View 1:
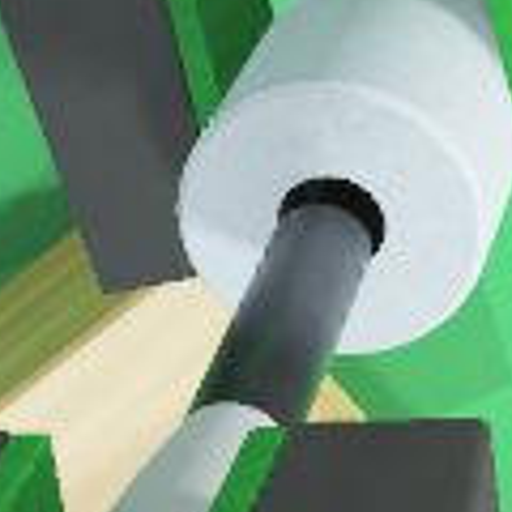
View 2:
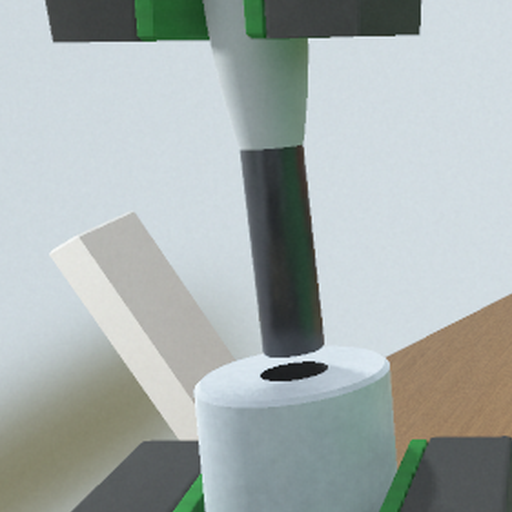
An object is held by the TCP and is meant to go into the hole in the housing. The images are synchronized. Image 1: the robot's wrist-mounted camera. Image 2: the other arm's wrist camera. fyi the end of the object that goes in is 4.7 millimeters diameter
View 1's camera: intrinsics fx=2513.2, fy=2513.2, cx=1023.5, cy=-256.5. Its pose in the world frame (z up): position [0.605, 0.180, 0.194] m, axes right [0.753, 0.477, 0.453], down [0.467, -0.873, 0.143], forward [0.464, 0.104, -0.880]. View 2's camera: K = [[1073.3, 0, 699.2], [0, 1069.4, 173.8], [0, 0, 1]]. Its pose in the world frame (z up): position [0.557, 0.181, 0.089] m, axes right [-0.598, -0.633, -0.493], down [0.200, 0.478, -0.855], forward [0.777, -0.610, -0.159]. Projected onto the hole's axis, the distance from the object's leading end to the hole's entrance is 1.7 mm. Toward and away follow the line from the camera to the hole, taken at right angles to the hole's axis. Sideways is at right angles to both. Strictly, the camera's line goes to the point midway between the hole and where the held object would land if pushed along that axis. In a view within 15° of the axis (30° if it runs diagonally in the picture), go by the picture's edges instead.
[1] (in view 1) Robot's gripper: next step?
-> It's lined up and straight, so guide it straight in.
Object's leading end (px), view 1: (322, 246)
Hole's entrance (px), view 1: (331, 224)
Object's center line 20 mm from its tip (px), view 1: (207, 507)
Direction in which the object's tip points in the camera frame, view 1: [-0.04, -0.32, 0.95]
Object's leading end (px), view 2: (294, 349)
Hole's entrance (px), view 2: (294, 371)
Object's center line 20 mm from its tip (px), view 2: (266, 100)
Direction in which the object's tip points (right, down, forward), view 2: [0.06, 0.99, 0.13]
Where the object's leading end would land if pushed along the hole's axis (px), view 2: (296, 370)
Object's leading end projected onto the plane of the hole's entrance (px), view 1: (331, 228)
